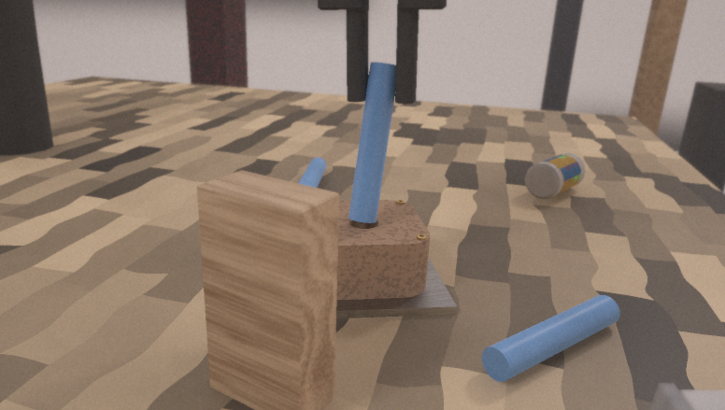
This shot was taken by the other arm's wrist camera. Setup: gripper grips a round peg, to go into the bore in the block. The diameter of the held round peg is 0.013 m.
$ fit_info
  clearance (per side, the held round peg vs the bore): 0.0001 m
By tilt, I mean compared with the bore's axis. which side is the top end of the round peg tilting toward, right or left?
right

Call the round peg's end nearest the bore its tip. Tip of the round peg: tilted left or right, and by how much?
Left by 6°

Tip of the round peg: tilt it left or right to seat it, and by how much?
Right by 6°

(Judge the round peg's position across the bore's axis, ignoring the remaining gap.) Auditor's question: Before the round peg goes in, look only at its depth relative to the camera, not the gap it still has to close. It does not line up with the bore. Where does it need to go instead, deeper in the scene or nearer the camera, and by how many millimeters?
Deeper in the scene, 4 mm

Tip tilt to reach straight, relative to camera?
11° away from the camera.
